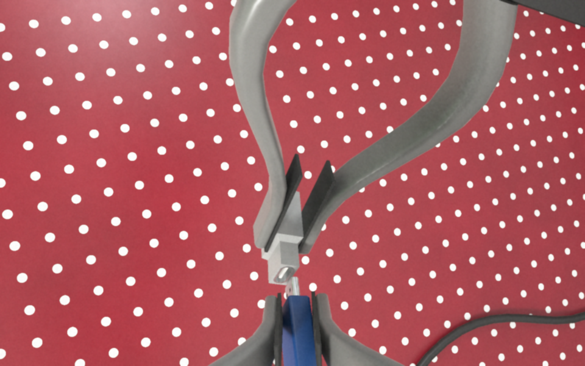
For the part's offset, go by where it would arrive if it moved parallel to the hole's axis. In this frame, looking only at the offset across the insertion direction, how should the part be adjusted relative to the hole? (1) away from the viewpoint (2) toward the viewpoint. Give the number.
2
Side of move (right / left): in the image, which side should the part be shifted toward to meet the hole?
Left
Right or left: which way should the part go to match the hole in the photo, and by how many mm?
Left, 2.1 mm
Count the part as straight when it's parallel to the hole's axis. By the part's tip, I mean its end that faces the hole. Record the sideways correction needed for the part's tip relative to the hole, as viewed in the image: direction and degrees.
Right, 2°
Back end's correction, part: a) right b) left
b
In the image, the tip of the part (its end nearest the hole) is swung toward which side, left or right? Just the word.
left
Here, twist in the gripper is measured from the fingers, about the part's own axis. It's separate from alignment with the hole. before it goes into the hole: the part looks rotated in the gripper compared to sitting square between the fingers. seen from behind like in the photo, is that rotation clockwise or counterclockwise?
clockwise
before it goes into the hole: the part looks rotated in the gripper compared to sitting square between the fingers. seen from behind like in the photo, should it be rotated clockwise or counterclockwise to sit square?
counterclockwise
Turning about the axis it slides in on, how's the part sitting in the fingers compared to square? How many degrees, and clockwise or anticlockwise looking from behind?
17 degrees clockwise
